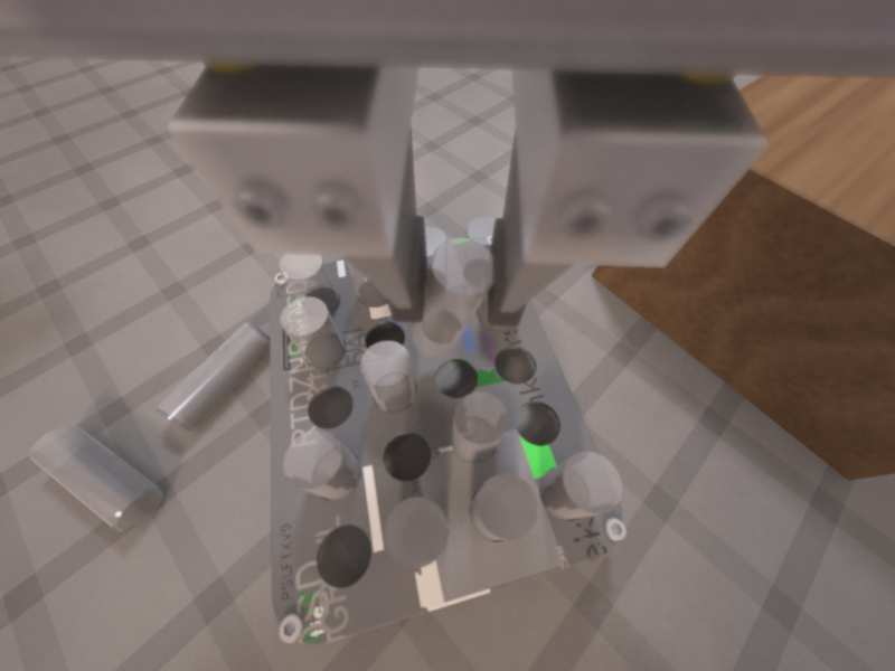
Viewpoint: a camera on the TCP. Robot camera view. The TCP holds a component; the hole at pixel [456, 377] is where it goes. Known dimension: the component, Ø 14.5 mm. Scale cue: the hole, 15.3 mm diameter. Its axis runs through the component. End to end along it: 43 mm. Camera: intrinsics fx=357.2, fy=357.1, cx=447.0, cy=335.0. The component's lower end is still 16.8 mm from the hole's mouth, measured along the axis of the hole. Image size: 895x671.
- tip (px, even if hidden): (434, 337)
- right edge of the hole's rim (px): (478, 378)
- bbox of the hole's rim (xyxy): [435, 358, 477, 398]
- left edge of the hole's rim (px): (435, 377)
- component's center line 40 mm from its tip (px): (461, 272)
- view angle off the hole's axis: 23°
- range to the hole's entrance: 12.9 cm
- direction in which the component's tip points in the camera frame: [-0.19, 0.37, 0.91]
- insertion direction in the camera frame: [-0.01, 0.50, 0.87]
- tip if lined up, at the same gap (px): (458, 356)
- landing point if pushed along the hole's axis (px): (434, 359)
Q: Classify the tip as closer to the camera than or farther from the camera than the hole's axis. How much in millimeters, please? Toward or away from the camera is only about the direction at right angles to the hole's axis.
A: farther, 7.0 mm
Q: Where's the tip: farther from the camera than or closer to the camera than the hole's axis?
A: farther
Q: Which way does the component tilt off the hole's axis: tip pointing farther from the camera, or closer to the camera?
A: farther
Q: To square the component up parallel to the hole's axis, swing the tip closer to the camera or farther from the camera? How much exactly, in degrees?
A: closer, 8°
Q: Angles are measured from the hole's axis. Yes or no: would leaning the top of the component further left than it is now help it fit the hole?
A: yes
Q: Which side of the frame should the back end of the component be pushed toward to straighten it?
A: Left
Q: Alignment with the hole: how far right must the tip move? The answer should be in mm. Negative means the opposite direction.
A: 8.0
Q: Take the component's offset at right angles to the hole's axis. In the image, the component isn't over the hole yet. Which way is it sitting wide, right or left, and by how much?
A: Left, 8.0 mm
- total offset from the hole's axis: 10.6 mm
